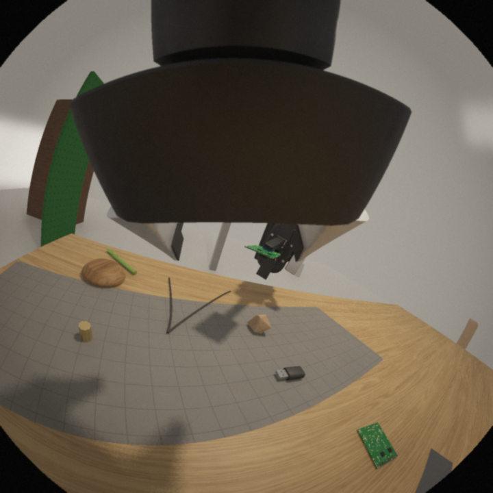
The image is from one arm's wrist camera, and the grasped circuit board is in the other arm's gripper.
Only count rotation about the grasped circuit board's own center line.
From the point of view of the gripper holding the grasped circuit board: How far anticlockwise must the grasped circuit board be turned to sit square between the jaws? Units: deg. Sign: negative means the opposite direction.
+8
